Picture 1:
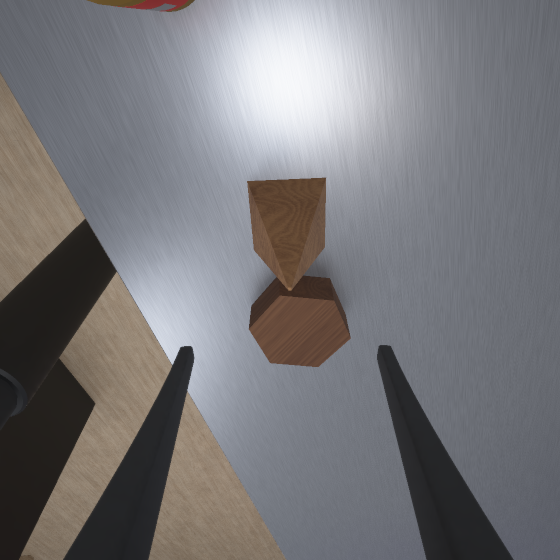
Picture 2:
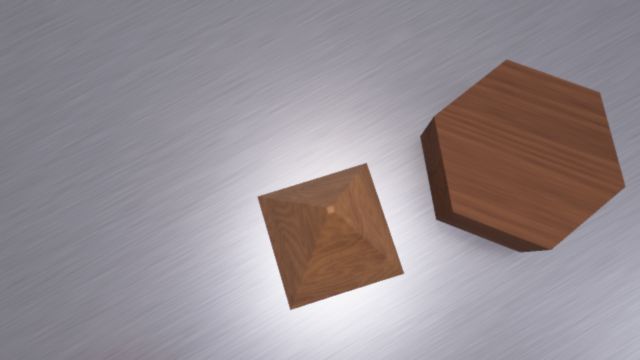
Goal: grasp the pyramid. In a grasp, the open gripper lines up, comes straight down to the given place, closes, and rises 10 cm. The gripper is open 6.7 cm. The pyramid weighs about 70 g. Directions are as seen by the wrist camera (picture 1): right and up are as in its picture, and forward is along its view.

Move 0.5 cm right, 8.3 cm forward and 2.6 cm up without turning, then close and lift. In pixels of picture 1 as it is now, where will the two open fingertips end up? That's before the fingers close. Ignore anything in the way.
(235, 279) and (350, 279)

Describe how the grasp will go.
It's held firmly, and lifts cleanly.

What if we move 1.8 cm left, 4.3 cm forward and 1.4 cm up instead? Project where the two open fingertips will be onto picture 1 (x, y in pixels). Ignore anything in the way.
(176, 306) and (317, 306)

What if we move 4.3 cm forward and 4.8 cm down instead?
(213, 436) and (353, 436)

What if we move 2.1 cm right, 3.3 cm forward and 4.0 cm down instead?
(256, 426) and (405, 425)

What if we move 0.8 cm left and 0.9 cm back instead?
(163, 357) and (360, 356)
